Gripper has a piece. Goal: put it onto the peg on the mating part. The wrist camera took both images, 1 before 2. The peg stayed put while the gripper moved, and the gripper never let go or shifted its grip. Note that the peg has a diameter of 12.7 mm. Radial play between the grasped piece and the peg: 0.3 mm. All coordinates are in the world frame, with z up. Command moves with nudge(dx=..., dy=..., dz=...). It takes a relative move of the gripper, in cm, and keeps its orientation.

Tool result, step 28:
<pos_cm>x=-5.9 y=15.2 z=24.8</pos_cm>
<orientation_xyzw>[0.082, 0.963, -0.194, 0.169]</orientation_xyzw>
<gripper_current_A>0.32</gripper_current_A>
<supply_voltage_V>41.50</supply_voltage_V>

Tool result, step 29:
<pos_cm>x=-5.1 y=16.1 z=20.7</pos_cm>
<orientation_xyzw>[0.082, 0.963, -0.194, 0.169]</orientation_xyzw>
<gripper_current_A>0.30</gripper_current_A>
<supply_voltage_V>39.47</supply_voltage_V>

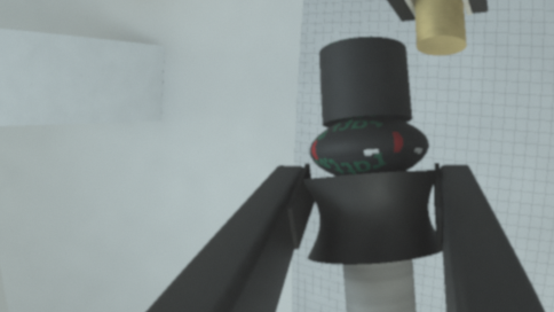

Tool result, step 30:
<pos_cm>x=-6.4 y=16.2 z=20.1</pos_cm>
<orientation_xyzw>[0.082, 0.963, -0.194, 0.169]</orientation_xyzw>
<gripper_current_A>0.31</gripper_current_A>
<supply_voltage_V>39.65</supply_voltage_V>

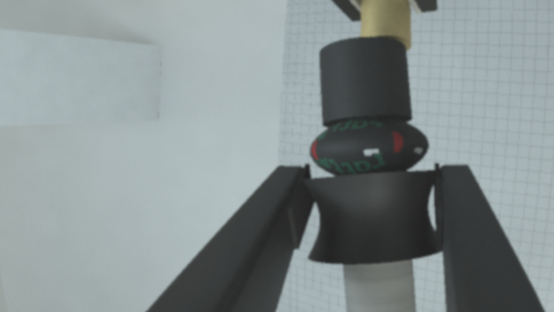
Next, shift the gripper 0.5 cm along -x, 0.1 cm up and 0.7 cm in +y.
nudge(dx=-0.5, dy=0.7, dz=0.1)

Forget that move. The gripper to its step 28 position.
nudge(dx=0.5, dy=-1.0, dz=4.7)
